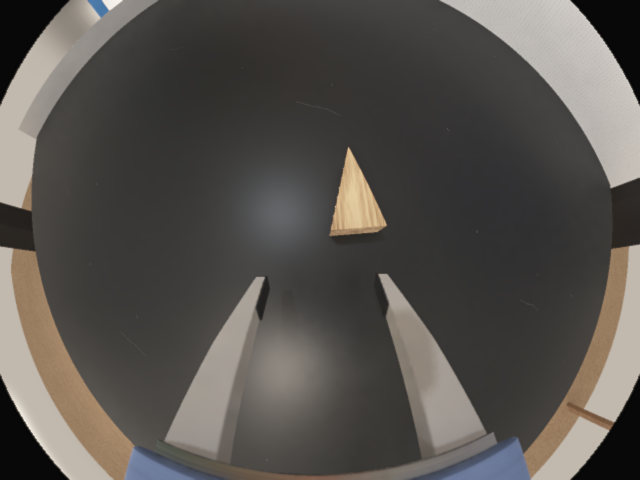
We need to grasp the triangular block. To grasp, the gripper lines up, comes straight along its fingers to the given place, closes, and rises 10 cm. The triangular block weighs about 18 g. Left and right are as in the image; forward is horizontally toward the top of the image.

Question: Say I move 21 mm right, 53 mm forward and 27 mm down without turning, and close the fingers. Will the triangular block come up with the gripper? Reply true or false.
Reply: true
